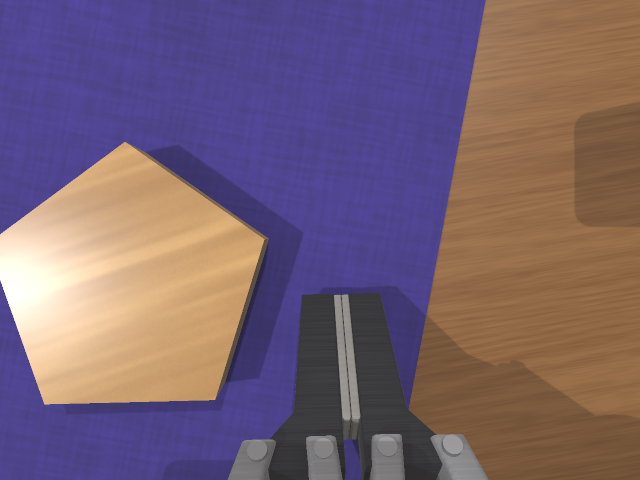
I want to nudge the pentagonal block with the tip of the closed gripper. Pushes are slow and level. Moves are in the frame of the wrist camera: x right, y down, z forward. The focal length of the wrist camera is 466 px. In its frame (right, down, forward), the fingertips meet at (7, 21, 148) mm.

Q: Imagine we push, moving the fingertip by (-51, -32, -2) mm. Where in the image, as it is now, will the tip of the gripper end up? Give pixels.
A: (179, 205)

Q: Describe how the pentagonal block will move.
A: It slides, and turns counterclockwise by about 30° (seen from above).
